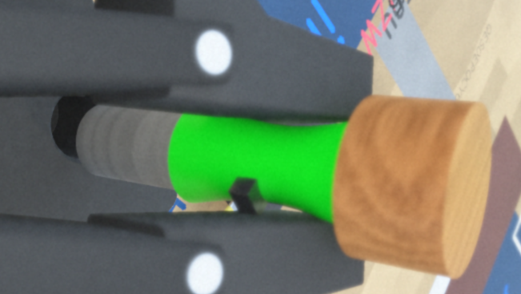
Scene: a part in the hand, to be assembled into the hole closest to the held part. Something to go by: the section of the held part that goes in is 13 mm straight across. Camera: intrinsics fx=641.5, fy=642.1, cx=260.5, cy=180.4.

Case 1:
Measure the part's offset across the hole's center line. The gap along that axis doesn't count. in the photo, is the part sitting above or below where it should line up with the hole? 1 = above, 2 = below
2

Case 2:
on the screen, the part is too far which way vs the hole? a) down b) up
a

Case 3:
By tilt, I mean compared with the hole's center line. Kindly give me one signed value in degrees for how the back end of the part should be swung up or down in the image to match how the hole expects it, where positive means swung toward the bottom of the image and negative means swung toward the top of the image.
+3°

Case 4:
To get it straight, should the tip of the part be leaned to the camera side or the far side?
Lean it 11° to the far side.

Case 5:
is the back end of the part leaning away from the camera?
yes
